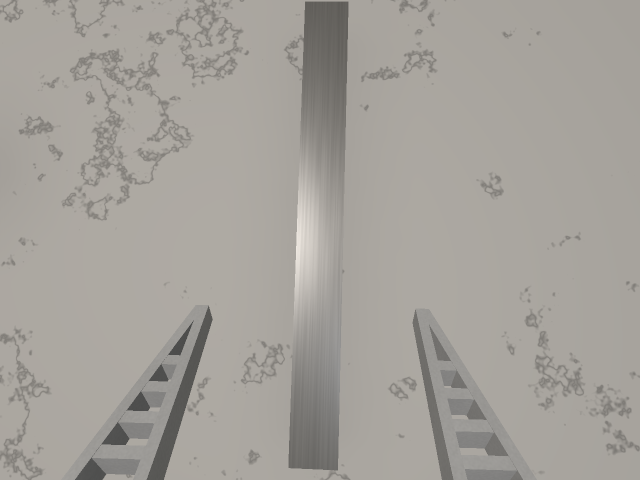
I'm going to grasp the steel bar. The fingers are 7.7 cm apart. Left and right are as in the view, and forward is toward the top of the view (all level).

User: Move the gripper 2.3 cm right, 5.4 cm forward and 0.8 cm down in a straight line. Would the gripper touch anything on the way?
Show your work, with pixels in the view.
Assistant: Path of the gripper's tip: (311, 314) to (368, 179)
Height above the table: 5.4 cm to 4.7 cm
Nothing is in the way.
Answer: No.
